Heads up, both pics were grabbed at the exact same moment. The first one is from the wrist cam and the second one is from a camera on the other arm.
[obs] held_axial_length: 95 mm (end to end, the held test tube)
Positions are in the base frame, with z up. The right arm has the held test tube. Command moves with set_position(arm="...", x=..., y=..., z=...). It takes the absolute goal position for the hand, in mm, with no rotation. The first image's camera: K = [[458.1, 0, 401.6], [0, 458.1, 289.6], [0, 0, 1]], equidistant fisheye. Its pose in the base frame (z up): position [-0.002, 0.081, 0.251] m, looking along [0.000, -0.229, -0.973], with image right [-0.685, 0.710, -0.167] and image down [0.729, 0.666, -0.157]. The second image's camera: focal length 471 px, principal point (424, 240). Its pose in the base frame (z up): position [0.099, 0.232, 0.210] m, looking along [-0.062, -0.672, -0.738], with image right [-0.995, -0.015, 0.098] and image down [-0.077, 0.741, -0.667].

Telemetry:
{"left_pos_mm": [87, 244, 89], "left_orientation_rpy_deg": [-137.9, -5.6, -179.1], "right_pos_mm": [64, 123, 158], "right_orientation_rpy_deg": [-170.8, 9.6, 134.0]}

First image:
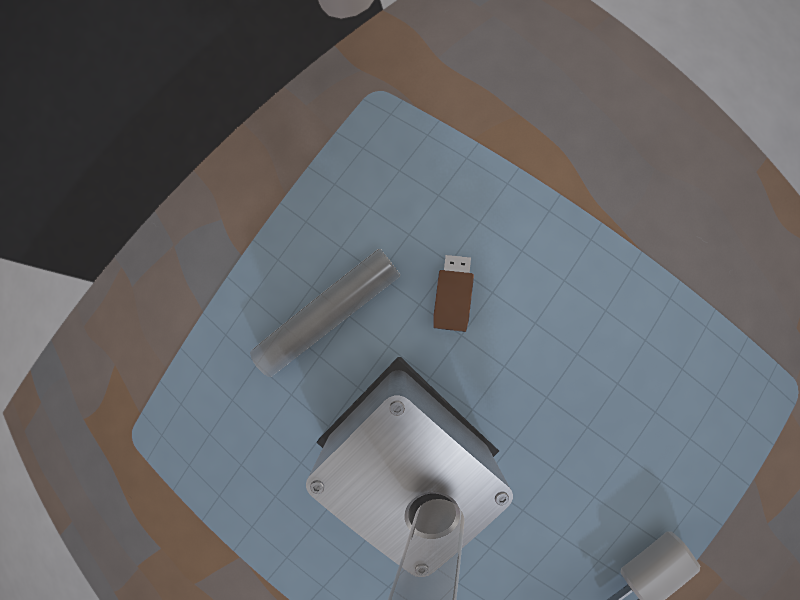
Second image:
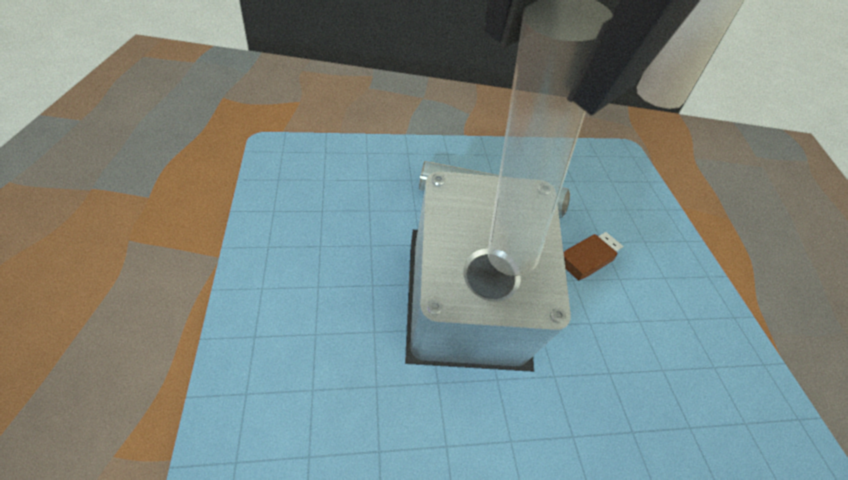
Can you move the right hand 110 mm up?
set_position(arm="right", x=64, y=123, z=268)
